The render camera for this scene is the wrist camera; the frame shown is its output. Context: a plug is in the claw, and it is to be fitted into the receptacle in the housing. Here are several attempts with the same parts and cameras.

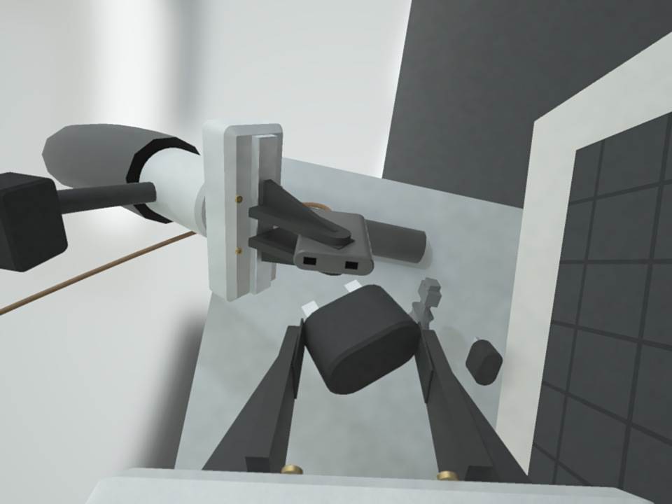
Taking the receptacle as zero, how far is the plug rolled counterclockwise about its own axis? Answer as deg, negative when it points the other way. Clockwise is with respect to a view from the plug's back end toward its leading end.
+22

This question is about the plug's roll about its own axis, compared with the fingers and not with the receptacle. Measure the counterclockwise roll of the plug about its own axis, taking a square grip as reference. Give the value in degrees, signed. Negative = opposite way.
+15

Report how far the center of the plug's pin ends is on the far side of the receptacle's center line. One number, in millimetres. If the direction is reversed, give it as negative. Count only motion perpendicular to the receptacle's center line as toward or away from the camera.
+3.1

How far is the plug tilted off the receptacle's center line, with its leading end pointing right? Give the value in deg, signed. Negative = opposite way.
-25
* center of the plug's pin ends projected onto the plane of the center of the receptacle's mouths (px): (330, 268)

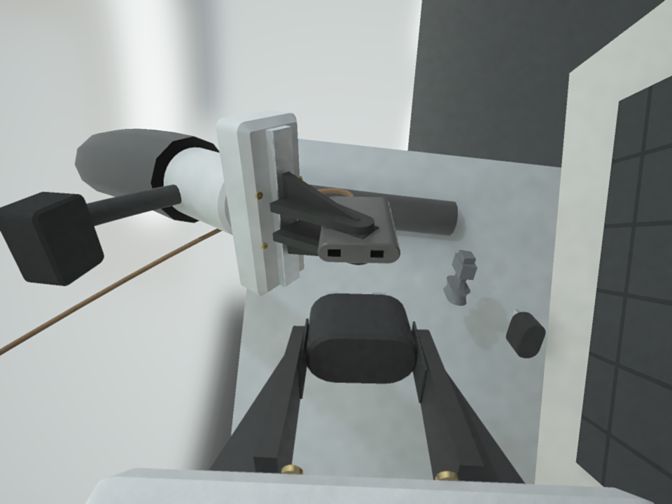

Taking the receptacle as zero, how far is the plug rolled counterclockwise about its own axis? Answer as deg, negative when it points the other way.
-2

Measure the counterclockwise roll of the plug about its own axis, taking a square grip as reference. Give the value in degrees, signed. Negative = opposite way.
-2

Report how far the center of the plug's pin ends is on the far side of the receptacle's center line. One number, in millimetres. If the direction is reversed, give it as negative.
+8.7

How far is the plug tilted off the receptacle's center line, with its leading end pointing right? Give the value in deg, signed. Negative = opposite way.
-3
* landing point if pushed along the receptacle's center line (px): (355, 267)

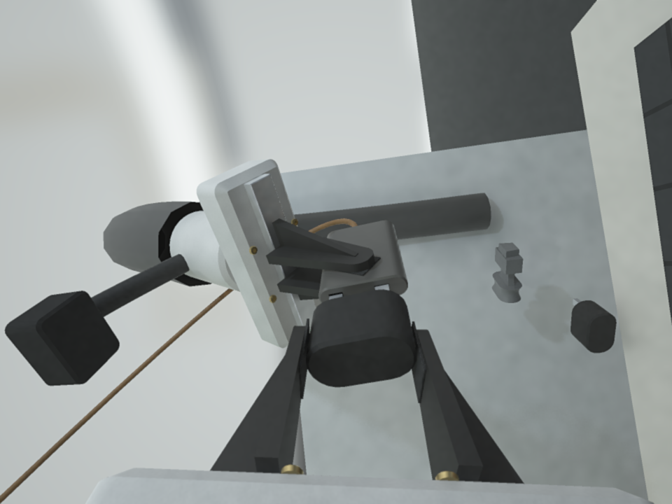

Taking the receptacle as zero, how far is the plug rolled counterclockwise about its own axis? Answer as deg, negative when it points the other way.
+2

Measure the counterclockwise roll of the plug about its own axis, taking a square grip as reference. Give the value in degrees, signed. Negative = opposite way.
+17

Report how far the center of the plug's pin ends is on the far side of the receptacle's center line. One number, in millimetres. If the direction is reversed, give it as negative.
0.0

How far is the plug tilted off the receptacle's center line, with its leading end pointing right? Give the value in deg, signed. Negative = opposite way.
0
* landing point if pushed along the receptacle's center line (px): (359, 292)

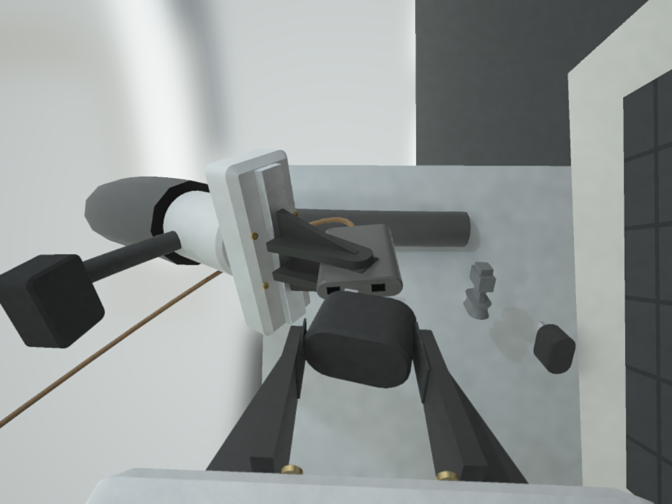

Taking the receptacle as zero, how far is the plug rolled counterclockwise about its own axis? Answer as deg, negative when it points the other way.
-6

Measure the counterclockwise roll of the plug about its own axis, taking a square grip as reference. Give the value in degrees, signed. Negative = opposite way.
0

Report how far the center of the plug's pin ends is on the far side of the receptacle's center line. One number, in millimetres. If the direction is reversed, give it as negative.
-0.8

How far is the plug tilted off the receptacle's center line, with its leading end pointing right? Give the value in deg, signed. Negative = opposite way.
+13
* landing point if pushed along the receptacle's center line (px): (373, 286)

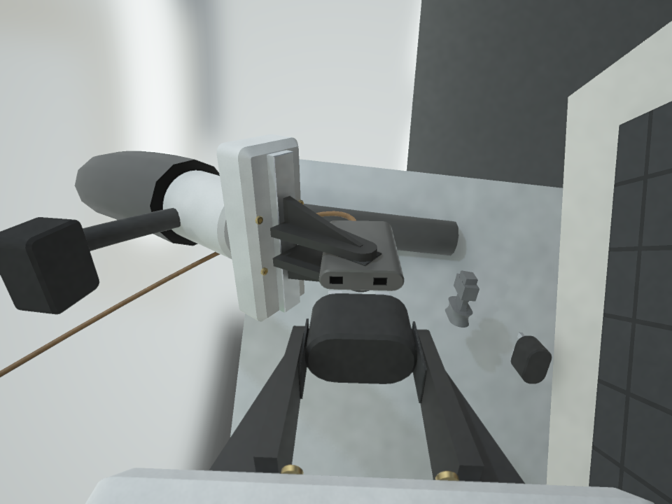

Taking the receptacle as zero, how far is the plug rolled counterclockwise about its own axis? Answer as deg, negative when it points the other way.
0

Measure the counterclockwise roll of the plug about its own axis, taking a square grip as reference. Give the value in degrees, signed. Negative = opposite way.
0

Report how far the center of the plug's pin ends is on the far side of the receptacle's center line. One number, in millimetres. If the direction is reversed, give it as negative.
0.0

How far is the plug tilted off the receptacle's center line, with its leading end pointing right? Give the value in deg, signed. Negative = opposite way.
0
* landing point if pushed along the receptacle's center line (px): (358, 280)

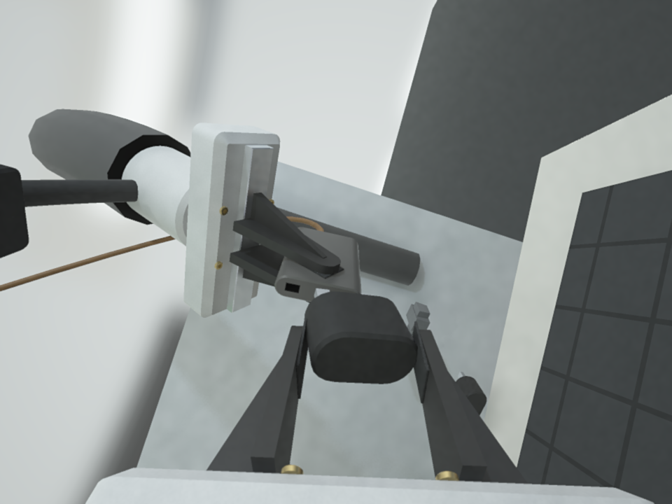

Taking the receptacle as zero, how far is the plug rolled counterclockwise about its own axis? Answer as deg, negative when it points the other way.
-1

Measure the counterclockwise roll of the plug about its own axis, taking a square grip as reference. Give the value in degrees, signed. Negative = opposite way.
-14

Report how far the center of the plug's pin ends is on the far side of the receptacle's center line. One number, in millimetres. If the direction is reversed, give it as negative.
-2.1

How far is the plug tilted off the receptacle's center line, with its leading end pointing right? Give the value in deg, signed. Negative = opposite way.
-12
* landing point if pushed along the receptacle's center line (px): (344, 291)

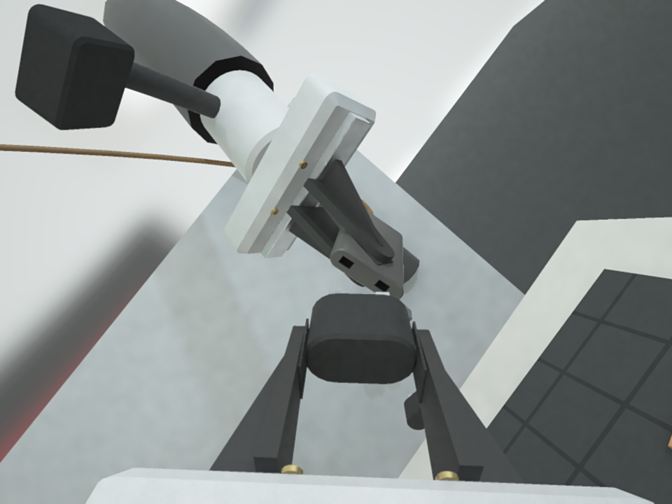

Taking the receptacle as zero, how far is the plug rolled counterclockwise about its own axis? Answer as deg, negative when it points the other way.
+33

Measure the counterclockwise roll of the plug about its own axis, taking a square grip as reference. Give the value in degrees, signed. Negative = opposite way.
0

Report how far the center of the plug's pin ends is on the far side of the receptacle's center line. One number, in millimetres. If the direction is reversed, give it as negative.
+3.0

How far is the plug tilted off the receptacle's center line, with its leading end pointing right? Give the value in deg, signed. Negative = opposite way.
-7
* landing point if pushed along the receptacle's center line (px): (361, 279)

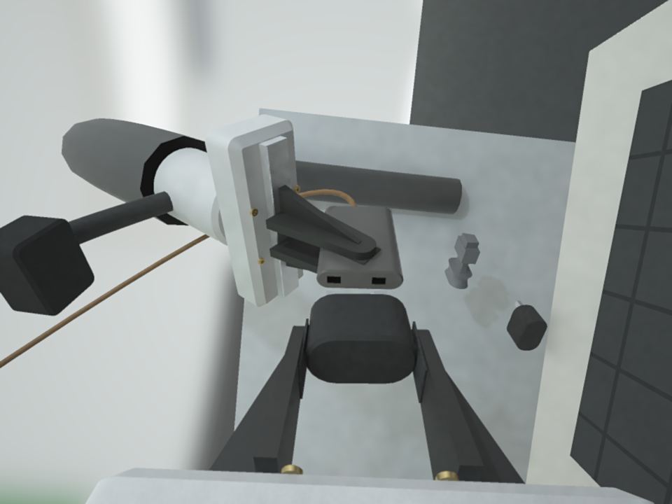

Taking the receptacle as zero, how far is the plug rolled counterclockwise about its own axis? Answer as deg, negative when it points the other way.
0

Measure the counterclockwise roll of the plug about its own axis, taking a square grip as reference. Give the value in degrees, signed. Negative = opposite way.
0

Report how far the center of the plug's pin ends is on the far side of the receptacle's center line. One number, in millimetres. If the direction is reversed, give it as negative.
0.0

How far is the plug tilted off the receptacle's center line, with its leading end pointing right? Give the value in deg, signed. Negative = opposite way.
-2
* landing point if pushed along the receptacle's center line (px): (356, 280)
